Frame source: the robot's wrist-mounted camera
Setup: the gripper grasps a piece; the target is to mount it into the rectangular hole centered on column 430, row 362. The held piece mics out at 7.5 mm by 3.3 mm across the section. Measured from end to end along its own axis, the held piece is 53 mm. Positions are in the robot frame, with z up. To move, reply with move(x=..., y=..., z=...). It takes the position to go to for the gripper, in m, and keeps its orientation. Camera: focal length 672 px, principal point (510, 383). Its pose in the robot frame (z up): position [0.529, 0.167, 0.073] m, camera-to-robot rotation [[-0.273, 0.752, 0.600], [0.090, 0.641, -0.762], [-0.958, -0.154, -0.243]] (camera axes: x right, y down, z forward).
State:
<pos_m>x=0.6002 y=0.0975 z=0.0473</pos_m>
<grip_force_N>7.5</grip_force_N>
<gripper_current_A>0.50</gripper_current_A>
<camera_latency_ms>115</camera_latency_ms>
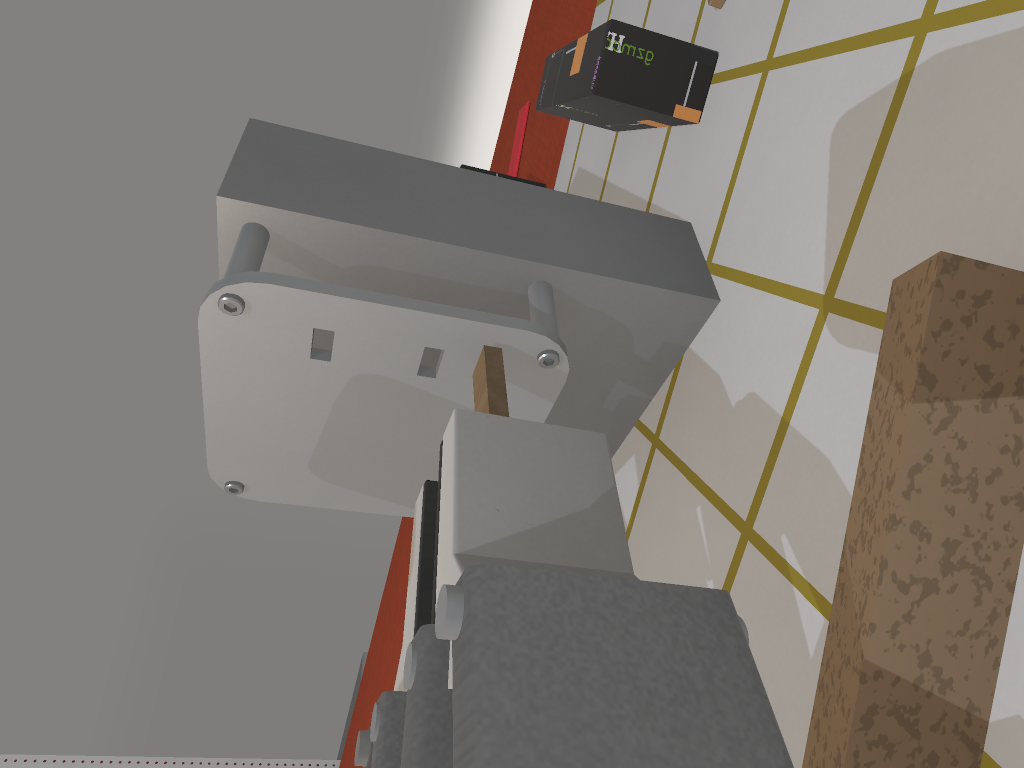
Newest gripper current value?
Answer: 0.50 A
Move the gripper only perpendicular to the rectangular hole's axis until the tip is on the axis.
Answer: move(x=0.6052, y=0.0967, z=0.0566)
